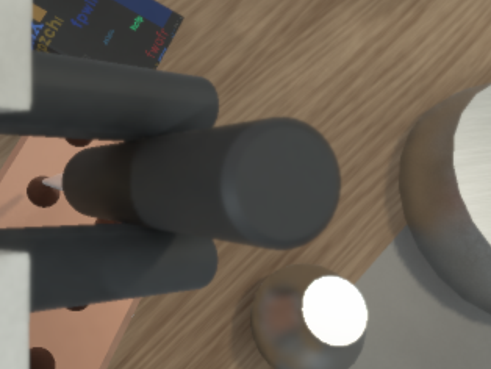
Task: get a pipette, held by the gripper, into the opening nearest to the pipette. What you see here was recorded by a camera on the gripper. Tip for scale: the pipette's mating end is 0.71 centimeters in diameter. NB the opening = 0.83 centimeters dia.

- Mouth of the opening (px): (43, 191)
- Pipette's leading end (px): (45, 181)
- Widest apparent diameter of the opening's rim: 34 px
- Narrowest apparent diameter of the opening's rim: 31 px
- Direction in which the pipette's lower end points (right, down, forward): [-0.31, 0.00, 0.95]
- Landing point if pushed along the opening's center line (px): (41, 190)

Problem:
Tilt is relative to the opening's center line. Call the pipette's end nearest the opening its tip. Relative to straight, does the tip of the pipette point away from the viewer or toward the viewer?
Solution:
away

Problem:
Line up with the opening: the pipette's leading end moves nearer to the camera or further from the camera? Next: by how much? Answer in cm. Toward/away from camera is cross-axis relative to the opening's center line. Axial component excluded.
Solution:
Nearer, 0.01 cm
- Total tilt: 20 degrees
